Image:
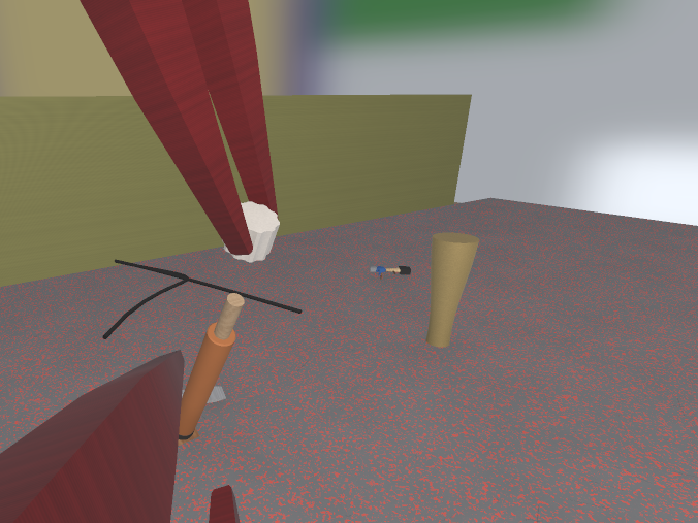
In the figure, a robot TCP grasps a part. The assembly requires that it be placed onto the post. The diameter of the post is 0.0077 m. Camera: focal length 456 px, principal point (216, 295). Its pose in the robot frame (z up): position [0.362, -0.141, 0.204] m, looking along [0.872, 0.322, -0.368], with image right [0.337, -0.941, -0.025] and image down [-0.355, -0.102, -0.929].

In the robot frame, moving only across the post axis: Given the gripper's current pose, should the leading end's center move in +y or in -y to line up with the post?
-y
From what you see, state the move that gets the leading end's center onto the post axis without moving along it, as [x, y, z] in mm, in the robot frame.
[1.9, -3.8, -1.0]
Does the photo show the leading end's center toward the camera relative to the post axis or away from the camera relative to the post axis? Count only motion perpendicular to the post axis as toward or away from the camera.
Toward
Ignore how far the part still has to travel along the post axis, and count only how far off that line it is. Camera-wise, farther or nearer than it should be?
Nearer
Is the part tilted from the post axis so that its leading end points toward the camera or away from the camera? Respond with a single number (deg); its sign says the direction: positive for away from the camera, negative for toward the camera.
-0.8
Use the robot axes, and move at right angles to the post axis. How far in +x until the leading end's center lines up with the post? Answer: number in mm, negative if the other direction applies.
1.9
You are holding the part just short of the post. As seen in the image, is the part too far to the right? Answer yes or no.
No
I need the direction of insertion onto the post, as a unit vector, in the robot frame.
[0.30, 0.39, -0.87]
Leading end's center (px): (246, 245)
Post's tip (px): (235, 299)
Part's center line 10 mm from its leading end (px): (252, 224)
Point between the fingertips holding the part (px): (256, 239)
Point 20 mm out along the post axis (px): (249, 266)
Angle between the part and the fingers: 34.2°
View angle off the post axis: 45.1°
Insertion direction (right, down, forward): [-0.24, 0.66, 0.71]
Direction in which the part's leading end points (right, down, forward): [-0.19, 0.69, 0.70]
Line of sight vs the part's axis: 52.7°
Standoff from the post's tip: 30.1 mm
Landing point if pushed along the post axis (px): (225, 298)
